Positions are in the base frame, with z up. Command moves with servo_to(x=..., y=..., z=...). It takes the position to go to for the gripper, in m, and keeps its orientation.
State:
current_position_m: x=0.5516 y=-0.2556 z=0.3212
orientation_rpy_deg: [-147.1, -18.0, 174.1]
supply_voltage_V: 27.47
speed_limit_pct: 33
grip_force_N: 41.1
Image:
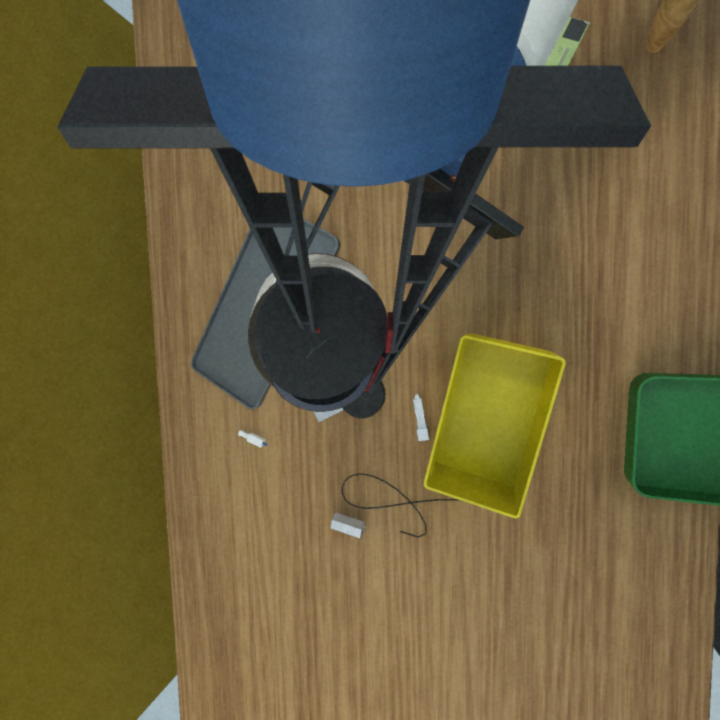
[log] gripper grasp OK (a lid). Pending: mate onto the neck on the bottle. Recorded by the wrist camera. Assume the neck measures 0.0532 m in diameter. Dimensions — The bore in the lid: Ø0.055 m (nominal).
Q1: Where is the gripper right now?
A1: x=0.5516 y=-0.2556 z=0.3212
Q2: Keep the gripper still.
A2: servo_to(x=0.5516, y=-0.2556, z=0.3212)
